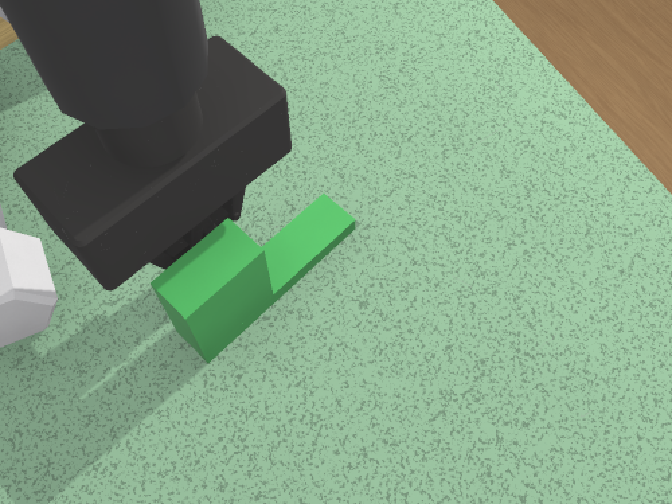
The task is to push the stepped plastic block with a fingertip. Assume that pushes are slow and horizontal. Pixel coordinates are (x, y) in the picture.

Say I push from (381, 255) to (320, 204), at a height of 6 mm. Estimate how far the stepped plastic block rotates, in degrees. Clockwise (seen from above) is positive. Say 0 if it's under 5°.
-23
